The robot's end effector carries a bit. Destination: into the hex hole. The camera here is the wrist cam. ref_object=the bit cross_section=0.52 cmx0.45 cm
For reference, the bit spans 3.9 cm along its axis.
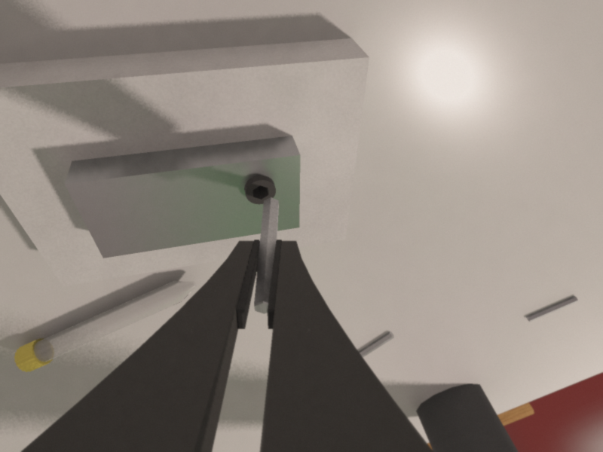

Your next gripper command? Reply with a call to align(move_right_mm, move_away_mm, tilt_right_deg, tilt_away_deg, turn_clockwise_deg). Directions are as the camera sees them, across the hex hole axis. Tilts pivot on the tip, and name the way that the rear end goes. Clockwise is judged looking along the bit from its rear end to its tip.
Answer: align(-2.3, -1.9, 13, 2, 0)
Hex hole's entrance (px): (260, 192)
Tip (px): (271, 203)
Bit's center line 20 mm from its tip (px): (267, 250)
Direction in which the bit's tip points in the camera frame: [-0.01, -0.70, 0.72]
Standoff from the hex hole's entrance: 4 mm
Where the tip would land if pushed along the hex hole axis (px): (269, 195)
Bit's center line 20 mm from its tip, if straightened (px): (284, 249)
